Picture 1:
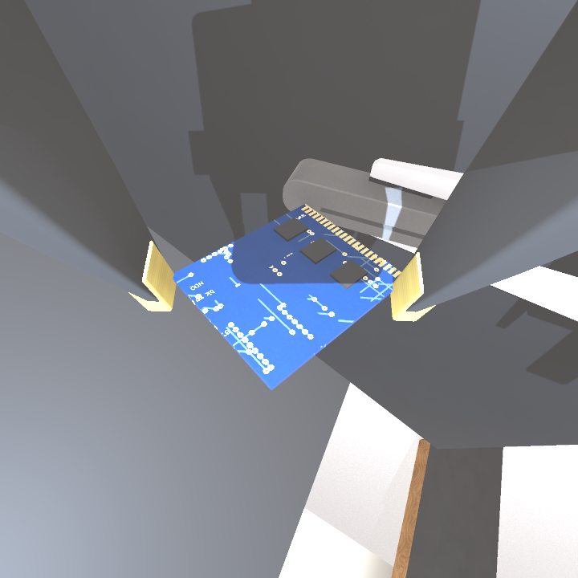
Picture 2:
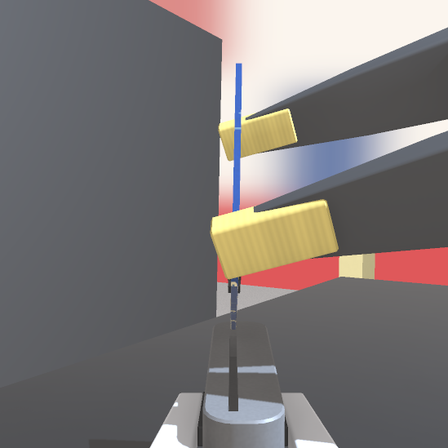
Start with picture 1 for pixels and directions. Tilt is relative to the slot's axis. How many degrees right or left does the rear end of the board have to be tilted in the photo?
27.1° right.
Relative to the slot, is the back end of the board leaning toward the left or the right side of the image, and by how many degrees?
Toward the left side, 27.1 degrees
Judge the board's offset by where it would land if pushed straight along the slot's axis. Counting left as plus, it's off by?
9 mm
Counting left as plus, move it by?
-9 mm
